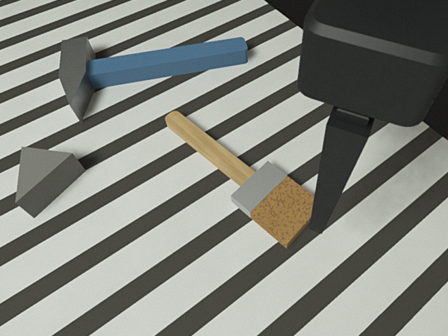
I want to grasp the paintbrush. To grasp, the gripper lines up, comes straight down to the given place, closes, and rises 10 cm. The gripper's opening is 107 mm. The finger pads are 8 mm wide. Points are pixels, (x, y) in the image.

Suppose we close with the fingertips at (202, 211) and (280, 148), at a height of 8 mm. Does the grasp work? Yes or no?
Yes
